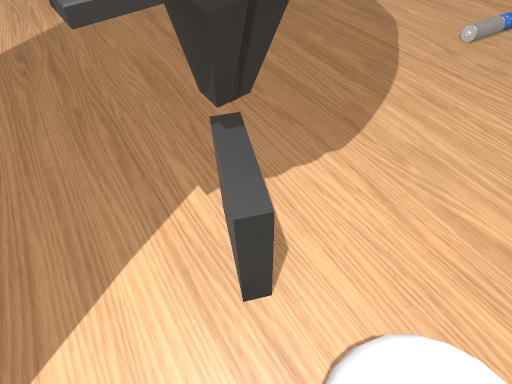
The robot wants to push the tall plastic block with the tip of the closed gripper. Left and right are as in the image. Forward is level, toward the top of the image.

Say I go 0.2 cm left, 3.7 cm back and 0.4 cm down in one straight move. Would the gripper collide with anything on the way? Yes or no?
No
